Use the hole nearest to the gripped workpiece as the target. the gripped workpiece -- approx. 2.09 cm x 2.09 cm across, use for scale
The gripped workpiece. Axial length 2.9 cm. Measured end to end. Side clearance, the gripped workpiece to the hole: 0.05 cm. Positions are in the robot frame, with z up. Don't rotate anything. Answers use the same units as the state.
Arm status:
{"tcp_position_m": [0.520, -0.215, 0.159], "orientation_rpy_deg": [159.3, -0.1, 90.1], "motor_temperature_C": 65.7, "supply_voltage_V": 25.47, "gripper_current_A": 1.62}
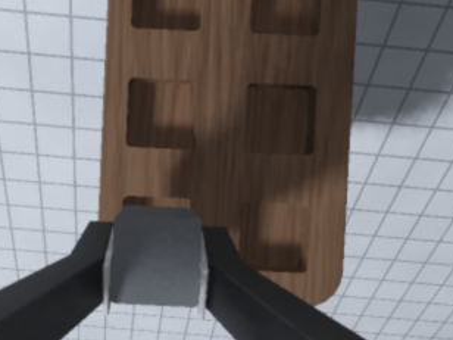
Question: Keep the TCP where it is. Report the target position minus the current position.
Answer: [0.000, 0.000, 0.000]
